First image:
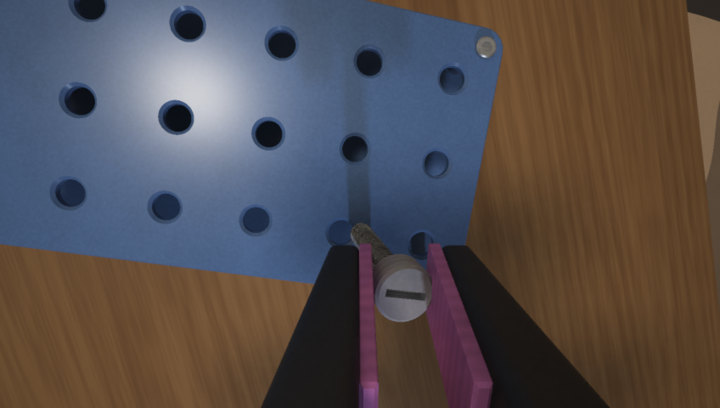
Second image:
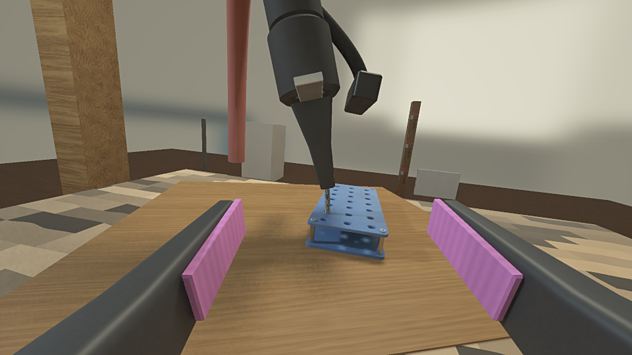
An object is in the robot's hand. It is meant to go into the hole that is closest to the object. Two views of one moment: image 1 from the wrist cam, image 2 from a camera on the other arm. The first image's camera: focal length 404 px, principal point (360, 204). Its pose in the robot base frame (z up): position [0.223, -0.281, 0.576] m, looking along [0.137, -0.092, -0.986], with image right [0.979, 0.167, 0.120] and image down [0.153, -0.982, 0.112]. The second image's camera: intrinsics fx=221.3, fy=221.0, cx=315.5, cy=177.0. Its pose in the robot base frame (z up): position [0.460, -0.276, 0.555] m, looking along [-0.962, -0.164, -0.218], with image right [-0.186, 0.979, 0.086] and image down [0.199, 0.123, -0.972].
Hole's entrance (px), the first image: (341, 233)
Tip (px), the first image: (360, 233)
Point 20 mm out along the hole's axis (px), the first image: (348, 249)
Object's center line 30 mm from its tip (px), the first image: (393, 277)
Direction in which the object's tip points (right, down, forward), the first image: [-0.22, -0.23, 0.95]
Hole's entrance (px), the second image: (327, 211)
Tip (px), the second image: (327, 212)
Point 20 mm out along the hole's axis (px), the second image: (329, 193)
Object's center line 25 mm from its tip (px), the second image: (327, 190)
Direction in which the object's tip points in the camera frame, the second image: [0.04, 0.95, 0.31]
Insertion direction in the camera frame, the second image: [-0.09, 0.97, 0.22]
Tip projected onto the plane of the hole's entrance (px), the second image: (327, 213)
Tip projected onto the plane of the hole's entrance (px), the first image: (360, 232)
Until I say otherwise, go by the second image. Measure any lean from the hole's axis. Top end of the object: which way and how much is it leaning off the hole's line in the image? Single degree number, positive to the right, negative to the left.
-6°
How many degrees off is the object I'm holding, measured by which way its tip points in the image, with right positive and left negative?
6°
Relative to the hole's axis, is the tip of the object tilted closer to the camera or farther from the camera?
Farther
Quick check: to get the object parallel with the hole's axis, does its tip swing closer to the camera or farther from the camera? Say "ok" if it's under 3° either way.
Closer
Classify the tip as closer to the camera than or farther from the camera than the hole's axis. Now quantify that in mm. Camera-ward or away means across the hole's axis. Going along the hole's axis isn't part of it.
Closer, 5.2 mm
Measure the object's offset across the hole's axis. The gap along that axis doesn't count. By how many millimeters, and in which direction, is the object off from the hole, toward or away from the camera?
5.2 mm toward the camera
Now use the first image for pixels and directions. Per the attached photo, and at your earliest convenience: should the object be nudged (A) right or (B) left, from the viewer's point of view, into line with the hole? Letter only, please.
B
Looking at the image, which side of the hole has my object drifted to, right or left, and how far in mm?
Right, 5.2 mm
